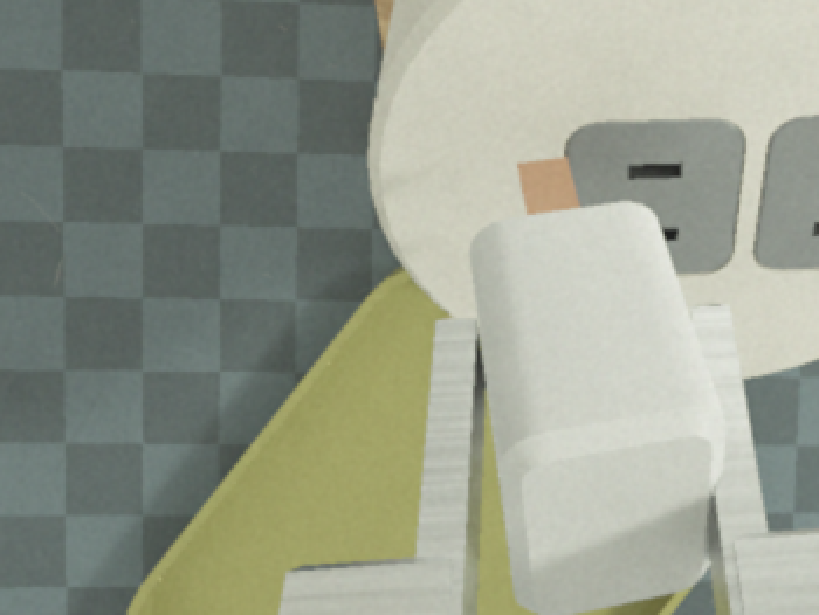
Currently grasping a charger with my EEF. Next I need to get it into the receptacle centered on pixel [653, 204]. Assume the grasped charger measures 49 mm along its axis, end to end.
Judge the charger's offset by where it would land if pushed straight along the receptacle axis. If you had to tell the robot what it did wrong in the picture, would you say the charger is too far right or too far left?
I'd say it's too far left.
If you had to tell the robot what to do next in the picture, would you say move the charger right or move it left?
I'd say move it right.
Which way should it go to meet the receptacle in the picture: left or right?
Right
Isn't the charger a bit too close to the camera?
Yes
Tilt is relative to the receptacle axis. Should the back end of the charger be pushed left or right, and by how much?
Left, 8°
